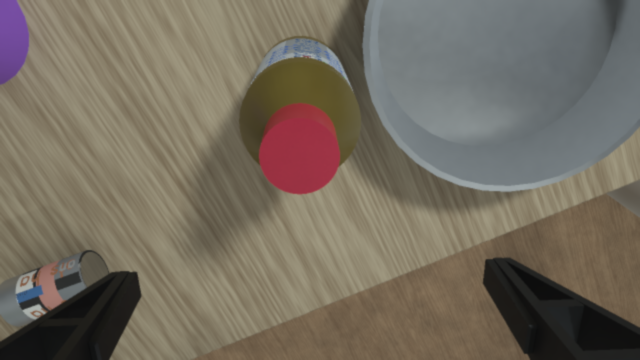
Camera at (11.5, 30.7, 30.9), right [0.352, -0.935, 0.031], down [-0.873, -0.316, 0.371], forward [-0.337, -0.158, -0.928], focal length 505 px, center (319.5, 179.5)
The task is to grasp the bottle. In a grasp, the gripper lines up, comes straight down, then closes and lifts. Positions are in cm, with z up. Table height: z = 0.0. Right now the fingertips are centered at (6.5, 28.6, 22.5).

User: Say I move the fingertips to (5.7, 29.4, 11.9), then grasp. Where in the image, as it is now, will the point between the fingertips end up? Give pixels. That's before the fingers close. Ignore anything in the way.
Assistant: (282, 138)

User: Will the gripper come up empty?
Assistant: No

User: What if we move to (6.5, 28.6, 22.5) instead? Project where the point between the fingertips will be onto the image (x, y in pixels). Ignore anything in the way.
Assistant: (312, 278)

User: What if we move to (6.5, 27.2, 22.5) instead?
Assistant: (378, 297)
